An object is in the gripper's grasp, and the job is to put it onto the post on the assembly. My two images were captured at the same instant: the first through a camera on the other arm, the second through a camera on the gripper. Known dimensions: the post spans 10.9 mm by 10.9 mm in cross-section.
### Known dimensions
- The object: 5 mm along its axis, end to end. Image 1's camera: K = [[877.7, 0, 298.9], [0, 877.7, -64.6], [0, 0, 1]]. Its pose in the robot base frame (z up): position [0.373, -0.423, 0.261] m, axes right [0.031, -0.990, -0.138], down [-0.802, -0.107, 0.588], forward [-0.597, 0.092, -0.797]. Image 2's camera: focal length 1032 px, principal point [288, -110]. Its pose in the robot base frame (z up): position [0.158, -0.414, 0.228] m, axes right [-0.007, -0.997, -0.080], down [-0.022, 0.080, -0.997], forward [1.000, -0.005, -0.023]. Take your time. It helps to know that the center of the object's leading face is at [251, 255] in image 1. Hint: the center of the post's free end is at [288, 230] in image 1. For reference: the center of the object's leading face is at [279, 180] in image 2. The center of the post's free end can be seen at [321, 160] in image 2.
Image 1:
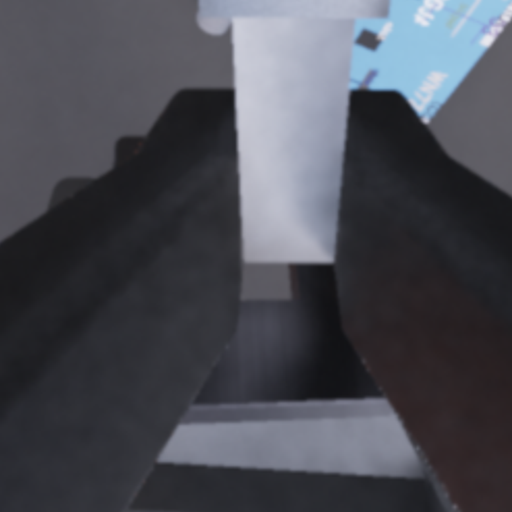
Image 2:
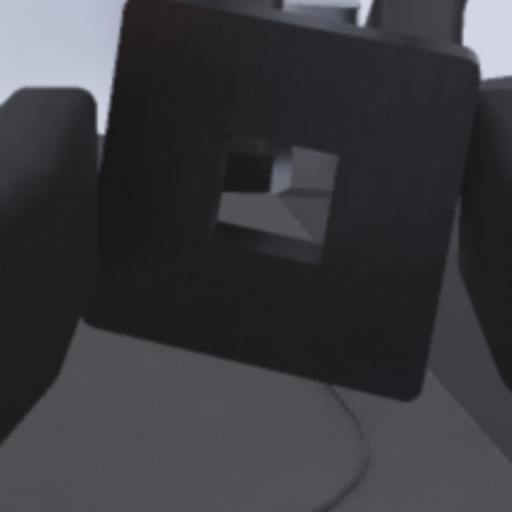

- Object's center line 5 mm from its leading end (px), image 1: [245, 273]
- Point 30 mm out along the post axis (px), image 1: [286, 333]
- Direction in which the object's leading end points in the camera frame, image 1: [0.18, -0.73, -0.66]
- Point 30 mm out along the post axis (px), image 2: [337, 291]
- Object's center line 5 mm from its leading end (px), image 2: [272, 198]
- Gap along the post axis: 7 mm
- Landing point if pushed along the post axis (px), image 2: [279, 157]
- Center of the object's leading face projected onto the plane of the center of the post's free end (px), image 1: [250, 229]
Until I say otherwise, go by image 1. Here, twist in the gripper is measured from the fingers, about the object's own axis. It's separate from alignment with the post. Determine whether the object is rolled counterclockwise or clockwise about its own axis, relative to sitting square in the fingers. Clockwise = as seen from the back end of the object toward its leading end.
Clockwise
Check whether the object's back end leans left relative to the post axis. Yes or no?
Yes
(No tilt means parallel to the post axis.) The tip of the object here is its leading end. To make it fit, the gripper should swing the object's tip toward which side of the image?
Left
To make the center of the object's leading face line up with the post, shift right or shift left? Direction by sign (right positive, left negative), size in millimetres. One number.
5
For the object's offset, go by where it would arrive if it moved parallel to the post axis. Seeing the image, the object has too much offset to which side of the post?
The left
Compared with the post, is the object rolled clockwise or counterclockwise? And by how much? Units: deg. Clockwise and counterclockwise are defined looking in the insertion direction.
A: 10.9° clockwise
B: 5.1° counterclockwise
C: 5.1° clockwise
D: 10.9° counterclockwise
C
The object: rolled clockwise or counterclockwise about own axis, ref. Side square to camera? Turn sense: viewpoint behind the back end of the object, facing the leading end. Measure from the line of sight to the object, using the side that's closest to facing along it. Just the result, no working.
Clockwise
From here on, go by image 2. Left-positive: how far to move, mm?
-5 mm
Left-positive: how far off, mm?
5 mm
